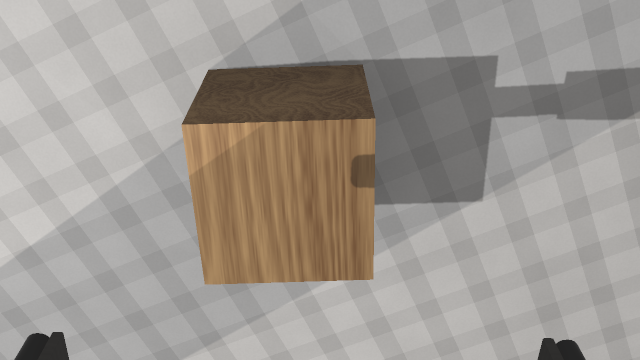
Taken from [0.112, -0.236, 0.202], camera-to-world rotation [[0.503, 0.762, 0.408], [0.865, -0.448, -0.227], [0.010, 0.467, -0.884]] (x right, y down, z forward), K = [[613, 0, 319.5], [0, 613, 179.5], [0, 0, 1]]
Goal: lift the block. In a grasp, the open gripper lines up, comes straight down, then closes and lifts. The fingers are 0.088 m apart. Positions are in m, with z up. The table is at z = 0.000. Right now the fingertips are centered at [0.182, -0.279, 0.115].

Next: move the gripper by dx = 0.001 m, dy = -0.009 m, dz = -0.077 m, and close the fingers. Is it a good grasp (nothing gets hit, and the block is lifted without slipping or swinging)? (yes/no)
yes

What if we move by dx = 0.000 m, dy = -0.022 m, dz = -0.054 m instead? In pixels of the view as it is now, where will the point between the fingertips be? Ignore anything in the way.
[239, 242]

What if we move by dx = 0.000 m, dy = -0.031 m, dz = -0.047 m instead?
[208, 270]

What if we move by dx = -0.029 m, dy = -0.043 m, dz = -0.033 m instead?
[82, 244]
